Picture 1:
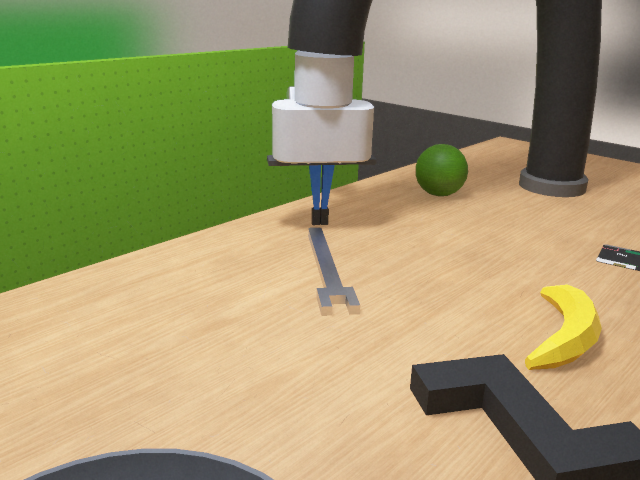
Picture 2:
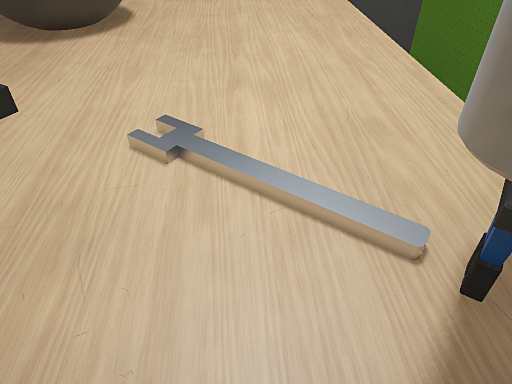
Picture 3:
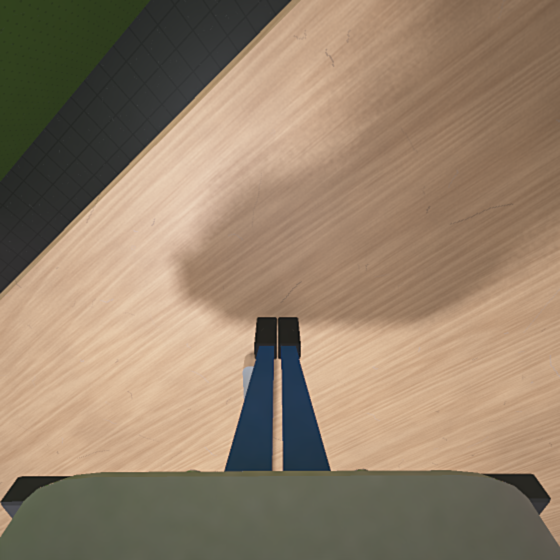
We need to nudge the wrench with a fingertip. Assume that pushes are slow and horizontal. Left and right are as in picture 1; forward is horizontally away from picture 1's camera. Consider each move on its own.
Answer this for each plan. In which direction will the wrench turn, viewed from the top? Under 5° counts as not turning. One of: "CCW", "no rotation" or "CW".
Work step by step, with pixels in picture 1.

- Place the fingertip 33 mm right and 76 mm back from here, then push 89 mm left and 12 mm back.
Center of mass: (327, 269)
Path: (352, 251) to (264, 254)
Looking along the push, its line passes 40 mm right of the center of mass.
Pushing on the right turns it counterclockwise.
Answer: CCW

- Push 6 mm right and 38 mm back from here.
Center of mass: (327, 269)
Path: (319, 223) to (325, 236)
Looking along the push, its line passes 11 mm left of the center of mass.
The fingertip meets that side 46° from head-on, so it slides along it, and the force ends up near the center of mass.
Answer: no rotation

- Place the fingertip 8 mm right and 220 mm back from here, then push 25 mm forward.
Center of mass: (327, 269)
Path: (330, 323) to (329, 307)
The line of the push goes through the center of mass.
That leaves almost no lever to turn it.
Answer: no rotation
